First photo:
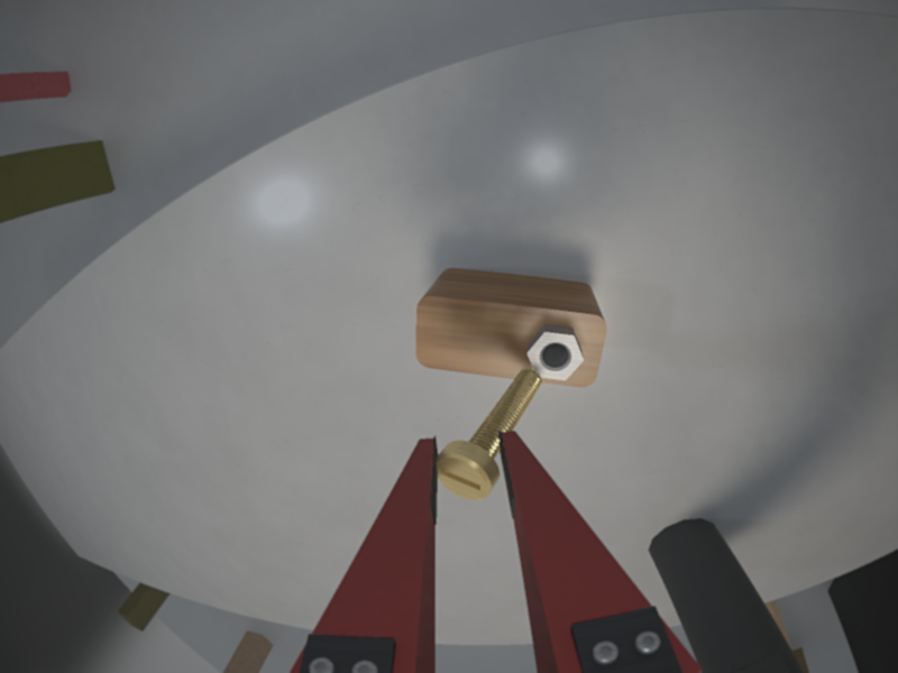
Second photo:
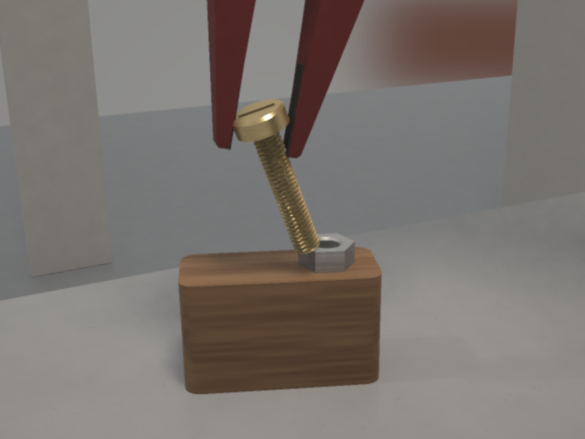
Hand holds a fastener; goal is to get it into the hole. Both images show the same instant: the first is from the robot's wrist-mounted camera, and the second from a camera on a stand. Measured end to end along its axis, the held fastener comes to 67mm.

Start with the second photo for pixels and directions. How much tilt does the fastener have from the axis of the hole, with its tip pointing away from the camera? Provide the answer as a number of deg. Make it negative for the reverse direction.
+10

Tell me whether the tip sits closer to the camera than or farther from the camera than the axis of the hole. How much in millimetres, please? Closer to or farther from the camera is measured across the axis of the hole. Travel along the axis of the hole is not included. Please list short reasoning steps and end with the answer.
The second photo: tip at (307, 246), hole at (326, 242)
The first photo: tip at (530, 378), hole at (555, 356)
Let g be the gap along the axis, d the offset away from the second photo's camera, and s the offset to the right in the second photo
s ≈ -8.6 mm
In the second photo it looks -2.0 mm out along the axis: 0.93 g + 0.36 d = -2.0
In the first photo it looks 8.8 mm out along the axis: 0.44 g - 0.84 d + 0.3 s = 8.8
Solving: g = 2.6 mm, d = -12.2 mm
=> Closer, 12.2 mm

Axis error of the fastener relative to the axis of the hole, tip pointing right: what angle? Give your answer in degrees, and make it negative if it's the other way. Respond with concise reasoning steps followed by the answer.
Tip at (307, 246)
50 mm back along its center line: (270, 147)
If it were straight, that would be at (306, 135)
The difference has a component of 35.9 px left
At about 2.4 px/mm, that's 35.9 / 2.4 = 15.0 mm
Its back end leans asin(15.0 / 50) = 17° that way, so its tip points right
=> +17
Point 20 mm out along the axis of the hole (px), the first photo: (557, 378)
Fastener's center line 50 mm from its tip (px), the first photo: (482, 448)
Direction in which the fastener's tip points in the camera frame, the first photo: [0.50, -0.45, 0.74]
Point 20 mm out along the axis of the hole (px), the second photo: (326, 200)
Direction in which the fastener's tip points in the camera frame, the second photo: [0.31, 0.83, 0.46]
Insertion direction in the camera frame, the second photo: [0.01, 0.95, 0.33]
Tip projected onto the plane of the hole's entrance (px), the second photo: (307, 252)
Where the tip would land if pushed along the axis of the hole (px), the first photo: (530, 375)

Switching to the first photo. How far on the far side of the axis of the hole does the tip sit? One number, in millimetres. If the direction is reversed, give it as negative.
+9.4

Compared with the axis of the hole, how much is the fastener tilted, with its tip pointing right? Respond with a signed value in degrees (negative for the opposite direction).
+19

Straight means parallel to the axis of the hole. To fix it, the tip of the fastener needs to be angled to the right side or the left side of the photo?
It needs to be angled to the left side.
